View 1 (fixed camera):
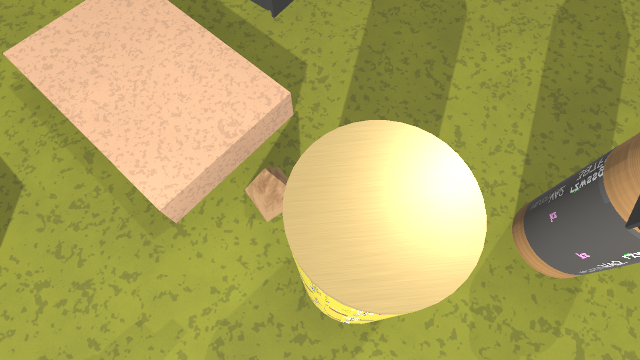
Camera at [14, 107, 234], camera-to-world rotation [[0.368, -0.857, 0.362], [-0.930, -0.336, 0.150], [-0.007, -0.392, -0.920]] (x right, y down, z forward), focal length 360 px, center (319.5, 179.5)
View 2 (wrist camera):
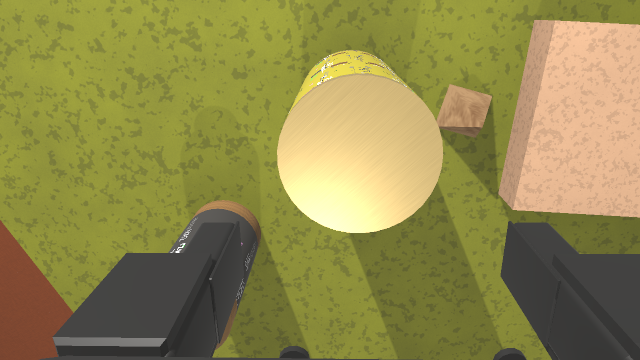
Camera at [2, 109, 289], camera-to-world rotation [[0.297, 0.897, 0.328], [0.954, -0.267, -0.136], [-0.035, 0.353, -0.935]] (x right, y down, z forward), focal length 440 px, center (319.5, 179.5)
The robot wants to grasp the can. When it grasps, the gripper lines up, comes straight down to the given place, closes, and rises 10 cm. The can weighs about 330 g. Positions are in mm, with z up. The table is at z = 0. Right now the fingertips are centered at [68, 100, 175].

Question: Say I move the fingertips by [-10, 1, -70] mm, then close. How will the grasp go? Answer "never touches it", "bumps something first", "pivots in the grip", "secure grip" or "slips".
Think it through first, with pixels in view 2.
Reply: Open fingertips: [266, 148] and [443, 147]
Their height above the table: 105 mm
Way in: clear.
The fingers overlap it by 17 mm from their tips.
Width at the pads: 65 mm
Once gripped, the pads press on it head-on.
Weight: about 330 g
Center of mass: [353, 123], 1 mm horizontally from the middle of where it's gripped
The pads can hold that.
Answer: secure grip

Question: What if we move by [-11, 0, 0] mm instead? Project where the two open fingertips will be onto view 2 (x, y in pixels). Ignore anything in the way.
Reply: [228, 217] and [498, 217]
